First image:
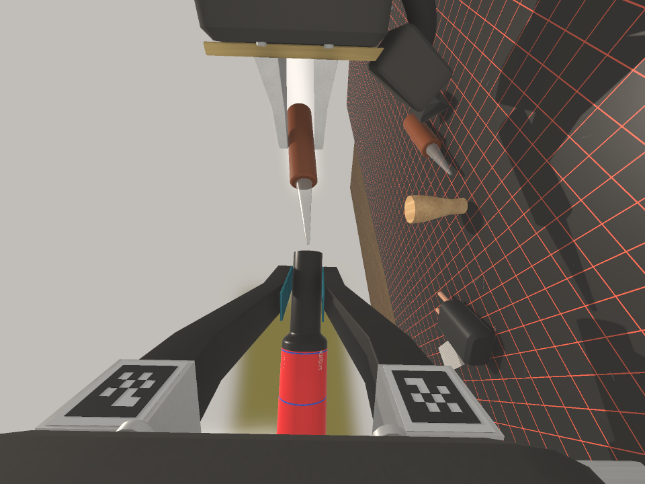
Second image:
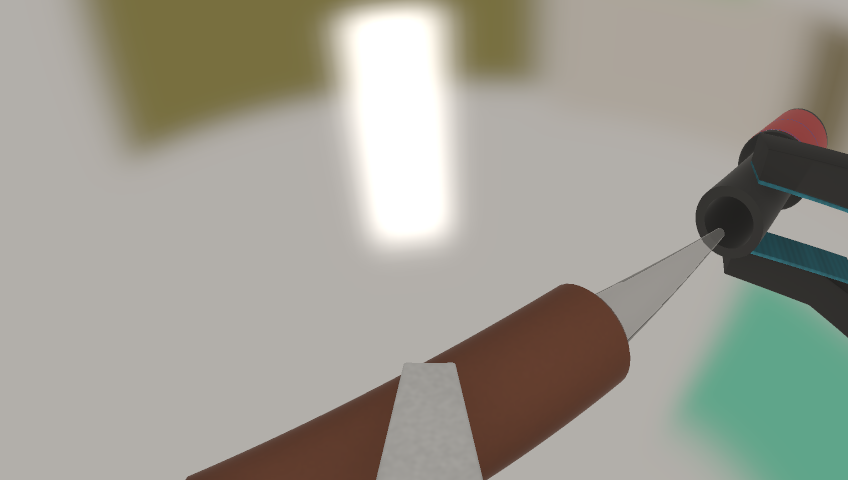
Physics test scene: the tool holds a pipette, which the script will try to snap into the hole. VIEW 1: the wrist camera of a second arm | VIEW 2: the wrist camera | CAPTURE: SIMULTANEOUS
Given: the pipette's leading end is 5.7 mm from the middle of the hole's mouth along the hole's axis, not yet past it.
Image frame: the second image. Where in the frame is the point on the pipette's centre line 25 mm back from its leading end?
(657, 283)

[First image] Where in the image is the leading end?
(308, 243)

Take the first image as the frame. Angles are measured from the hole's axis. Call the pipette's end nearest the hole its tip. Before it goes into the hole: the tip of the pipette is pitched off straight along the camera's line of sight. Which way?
Toward the lens

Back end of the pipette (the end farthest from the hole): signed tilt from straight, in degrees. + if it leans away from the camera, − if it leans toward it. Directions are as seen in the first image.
7°

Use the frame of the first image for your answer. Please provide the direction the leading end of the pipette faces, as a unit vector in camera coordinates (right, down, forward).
[0.08, 0.94, -0.34]

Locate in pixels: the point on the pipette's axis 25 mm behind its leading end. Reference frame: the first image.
(305, 207)

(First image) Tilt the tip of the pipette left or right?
Left

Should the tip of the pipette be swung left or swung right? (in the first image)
It should be swung left.

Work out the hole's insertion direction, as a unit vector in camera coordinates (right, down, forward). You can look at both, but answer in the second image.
[0.78, -0.35, 0.52]

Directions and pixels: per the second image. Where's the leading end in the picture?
(720, 232)

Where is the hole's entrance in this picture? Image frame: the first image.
(308, 253)

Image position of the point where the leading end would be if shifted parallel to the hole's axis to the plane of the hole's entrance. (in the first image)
(307, 253)

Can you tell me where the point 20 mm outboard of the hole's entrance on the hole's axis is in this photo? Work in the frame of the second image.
(697, 256)

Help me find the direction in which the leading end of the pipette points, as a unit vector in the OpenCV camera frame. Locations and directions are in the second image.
[0.85, -0.38, 0.37]

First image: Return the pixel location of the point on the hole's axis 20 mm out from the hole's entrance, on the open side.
(309, 221)

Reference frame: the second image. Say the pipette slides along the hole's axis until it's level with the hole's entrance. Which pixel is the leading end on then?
(728, 224)

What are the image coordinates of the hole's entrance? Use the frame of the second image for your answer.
(728, 222)

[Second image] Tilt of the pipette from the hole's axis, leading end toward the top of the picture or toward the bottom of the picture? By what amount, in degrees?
Up, 6°

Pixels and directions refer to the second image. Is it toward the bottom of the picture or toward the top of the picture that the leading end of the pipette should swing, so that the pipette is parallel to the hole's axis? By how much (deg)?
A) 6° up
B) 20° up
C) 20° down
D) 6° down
D
